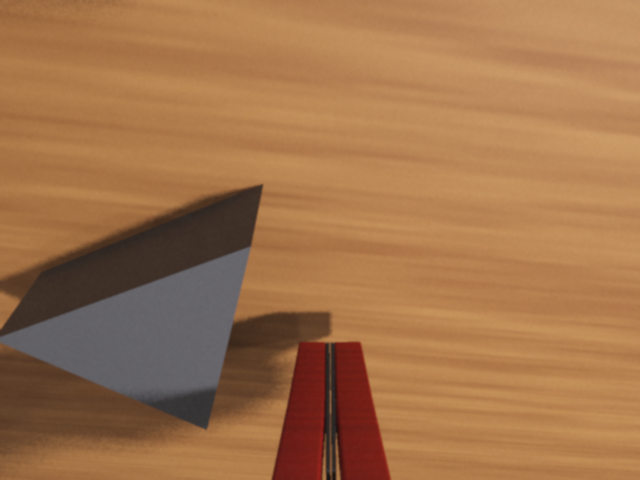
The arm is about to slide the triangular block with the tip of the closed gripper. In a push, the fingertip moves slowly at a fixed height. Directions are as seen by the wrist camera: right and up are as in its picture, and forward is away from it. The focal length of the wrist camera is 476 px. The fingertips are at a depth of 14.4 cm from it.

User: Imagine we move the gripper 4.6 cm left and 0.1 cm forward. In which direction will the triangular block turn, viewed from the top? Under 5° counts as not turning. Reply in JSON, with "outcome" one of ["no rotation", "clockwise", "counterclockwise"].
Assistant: {"outcome": "clockwise"}

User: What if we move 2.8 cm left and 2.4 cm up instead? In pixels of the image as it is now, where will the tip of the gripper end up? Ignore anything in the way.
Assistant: (239, 276)

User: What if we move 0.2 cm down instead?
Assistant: (330, 360)
